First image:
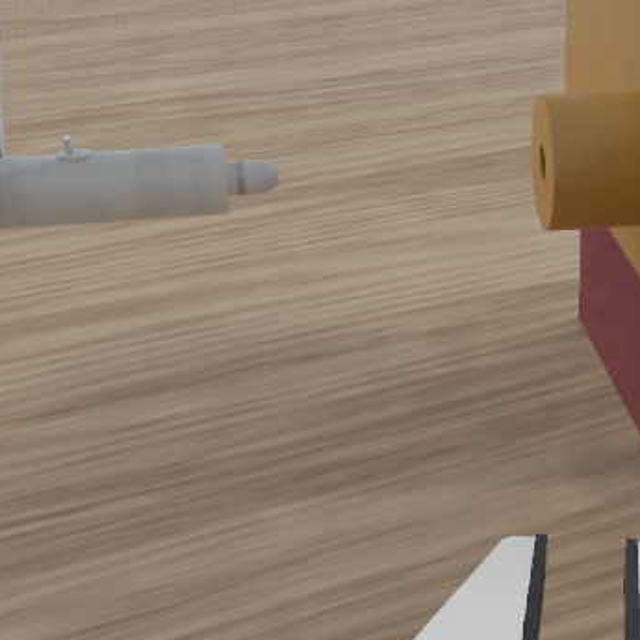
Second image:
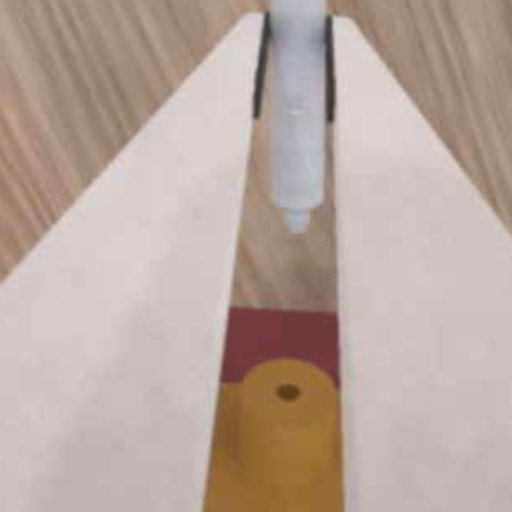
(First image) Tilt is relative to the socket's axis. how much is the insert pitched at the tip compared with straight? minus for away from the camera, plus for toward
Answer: -2.4°
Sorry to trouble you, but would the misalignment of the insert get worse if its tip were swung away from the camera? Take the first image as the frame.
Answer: Yes
